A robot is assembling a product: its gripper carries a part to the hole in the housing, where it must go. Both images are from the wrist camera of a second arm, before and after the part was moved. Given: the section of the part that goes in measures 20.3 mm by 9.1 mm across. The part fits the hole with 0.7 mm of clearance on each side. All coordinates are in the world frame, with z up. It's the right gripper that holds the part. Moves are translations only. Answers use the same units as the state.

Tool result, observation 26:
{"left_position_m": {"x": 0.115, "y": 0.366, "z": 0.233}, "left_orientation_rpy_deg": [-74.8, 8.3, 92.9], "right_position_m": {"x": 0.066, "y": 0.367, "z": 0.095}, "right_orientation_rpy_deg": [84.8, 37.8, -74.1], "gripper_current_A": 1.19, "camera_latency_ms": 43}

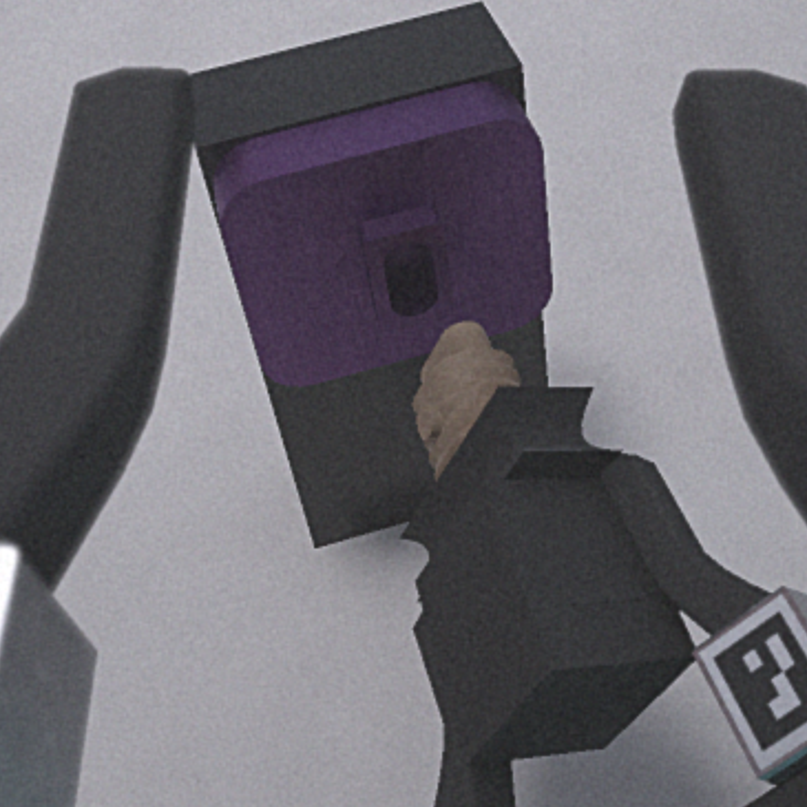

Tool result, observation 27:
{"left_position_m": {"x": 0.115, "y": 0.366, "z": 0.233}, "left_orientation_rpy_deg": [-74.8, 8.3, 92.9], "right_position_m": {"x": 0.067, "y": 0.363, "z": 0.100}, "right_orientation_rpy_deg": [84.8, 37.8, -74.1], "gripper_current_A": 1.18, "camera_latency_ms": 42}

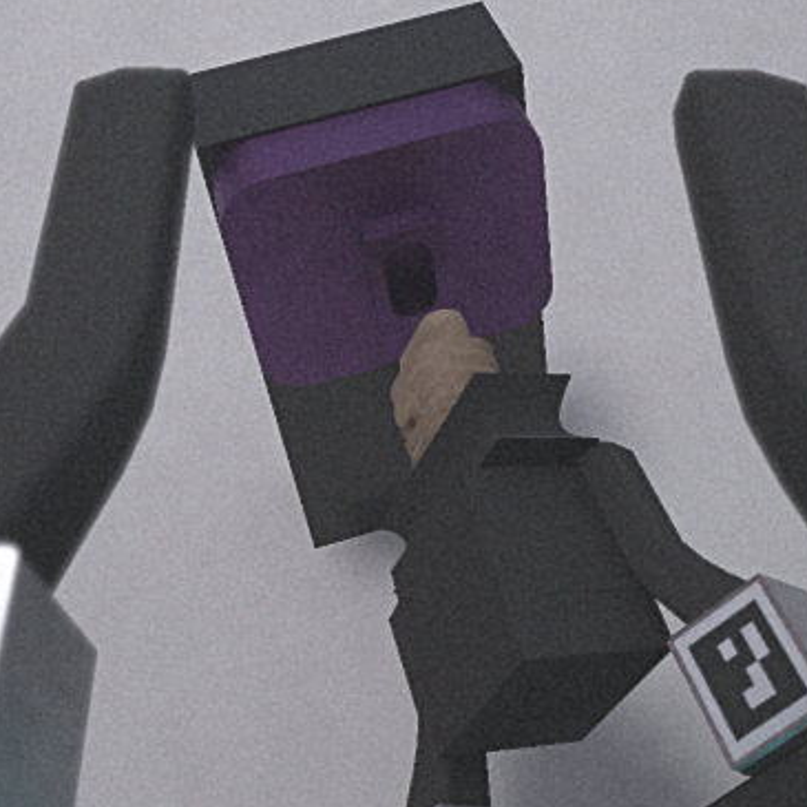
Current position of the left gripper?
{"x": 0.115, "y": 0.366, "z": 0.233}
